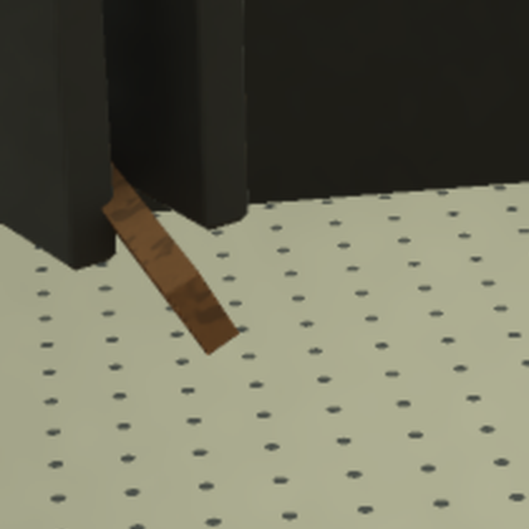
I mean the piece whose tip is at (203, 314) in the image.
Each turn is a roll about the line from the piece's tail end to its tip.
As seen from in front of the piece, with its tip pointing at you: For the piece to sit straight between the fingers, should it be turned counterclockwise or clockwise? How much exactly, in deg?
Clockwise, 28°
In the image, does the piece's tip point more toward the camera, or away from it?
Toward
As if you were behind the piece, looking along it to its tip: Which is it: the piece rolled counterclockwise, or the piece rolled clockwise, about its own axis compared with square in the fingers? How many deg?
Clockwise, 28°
